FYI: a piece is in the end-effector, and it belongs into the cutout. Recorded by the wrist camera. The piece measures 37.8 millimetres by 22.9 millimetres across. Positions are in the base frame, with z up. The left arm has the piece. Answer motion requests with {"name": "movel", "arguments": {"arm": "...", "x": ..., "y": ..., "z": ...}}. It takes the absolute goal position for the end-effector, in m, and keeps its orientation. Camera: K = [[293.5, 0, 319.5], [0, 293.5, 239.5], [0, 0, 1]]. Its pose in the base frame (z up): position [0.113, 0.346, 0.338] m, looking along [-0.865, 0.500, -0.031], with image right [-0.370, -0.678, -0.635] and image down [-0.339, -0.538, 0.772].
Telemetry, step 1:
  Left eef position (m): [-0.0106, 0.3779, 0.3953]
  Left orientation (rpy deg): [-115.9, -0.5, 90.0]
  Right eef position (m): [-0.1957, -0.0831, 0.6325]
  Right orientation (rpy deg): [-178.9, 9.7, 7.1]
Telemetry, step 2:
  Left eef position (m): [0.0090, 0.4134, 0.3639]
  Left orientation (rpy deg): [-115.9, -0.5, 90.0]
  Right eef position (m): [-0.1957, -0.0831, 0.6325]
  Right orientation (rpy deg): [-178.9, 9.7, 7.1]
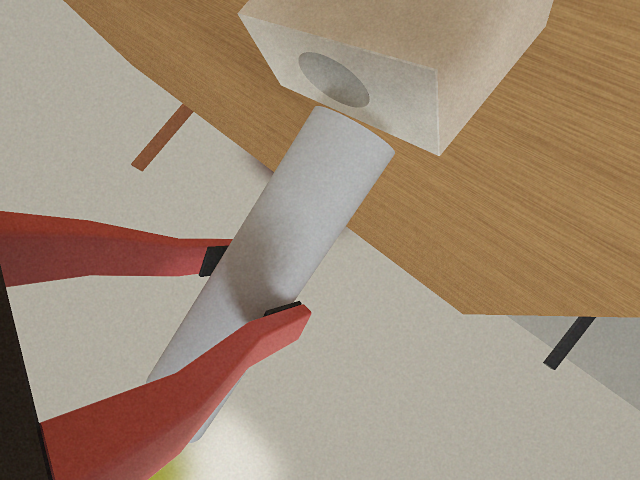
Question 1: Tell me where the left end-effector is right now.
[0.0090, 0.4134, 0.3639]

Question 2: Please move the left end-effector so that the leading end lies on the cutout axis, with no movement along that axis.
{"name": "movel", "arguments": {"arm": "left", "x": 0.0094, "y": 0.4372, "z": 0.3639}}

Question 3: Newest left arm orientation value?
[-115.9, -0.5, 90.0]

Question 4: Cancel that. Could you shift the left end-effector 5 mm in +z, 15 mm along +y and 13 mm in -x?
{"name": "movel", "arguments": {"arm": "left", "x": -0.0040, "y": 0.4284, "z": 0.3689}}
